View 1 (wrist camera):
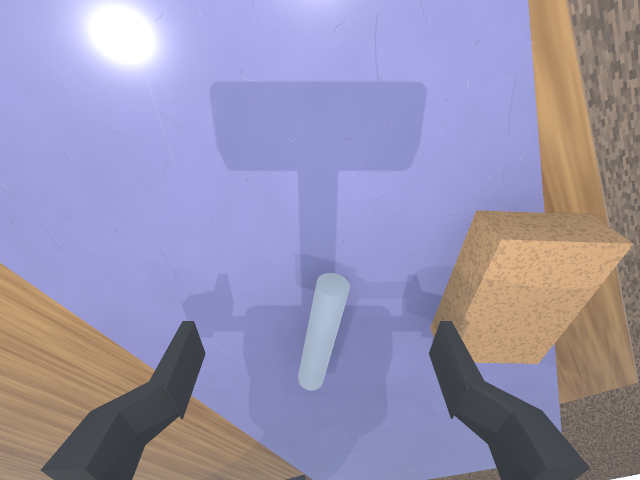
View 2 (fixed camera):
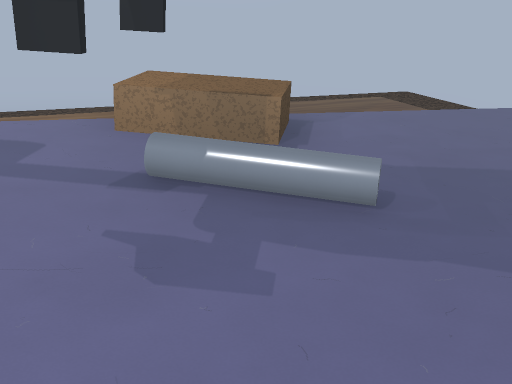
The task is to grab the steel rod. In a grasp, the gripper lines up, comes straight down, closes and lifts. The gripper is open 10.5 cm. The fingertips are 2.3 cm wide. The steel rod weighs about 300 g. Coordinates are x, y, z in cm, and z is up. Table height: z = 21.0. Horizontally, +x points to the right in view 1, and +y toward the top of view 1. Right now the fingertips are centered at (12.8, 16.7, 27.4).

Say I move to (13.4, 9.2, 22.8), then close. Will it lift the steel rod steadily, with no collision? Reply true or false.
false

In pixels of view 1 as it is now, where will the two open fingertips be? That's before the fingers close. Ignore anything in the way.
(252, 349) and (398, 349)
